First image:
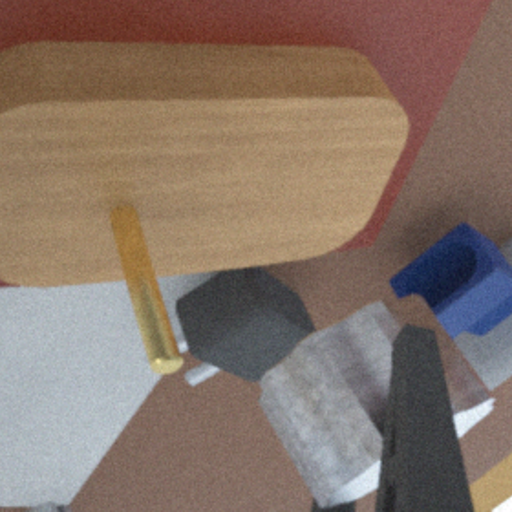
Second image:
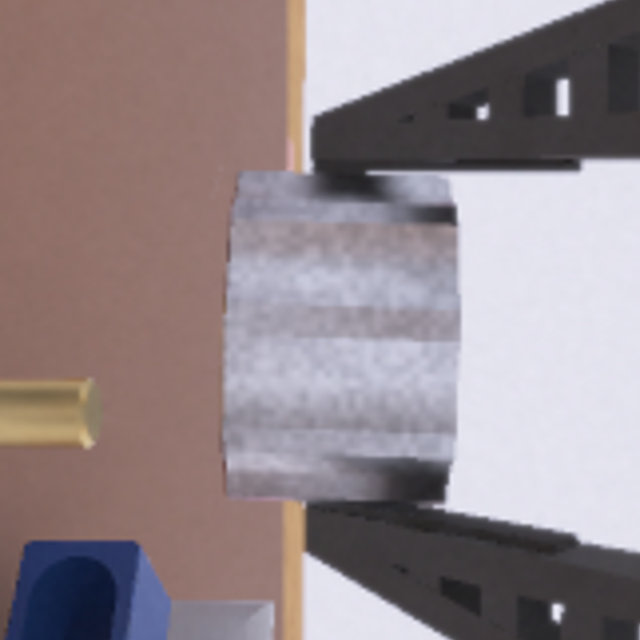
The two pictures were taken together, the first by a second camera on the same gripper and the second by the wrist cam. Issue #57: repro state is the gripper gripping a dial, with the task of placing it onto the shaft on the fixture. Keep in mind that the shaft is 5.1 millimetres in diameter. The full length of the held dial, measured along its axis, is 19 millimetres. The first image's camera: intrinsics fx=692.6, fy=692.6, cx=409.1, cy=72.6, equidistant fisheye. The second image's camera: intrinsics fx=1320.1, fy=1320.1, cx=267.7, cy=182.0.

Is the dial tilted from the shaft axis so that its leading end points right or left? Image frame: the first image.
left

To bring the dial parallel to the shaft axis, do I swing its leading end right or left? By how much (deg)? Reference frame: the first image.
6° right

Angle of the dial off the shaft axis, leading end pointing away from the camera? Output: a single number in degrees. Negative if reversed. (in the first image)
-6

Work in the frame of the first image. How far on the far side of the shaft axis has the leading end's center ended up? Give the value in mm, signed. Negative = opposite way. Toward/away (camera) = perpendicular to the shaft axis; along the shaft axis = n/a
5.3

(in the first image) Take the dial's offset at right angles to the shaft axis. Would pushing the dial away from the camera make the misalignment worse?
Yes

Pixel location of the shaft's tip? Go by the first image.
[167, 367]

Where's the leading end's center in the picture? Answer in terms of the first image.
[342, 352]

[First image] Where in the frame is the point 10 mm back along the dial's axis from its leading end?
[377, 405]

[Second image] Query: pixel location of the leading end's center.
[233, 332]

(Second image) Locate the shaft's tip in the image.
[94, 412]

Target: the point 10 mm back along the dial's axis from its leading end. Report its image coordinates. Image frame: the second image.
[341, 335]

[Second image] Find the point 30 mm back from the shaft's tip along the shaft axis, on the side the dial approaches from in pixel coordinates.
[506, 410]

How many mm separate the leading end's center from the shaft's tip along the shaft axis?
5.4 mm

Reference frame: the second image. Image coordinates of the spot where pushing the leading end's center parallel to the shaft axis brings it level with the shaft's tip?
[176, 333]

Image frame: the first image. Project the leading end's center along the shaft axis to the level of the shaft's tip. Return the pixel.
[328, 324]

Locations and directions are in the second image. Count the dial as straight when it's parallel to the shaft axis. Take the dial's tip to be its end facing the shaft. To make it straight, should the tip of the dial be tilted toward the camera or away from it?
The tip should be tilted 8° away from the camera.

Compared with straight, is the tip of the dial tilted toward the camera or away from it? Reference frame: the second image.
The tip is tilted 8° toward the camera.
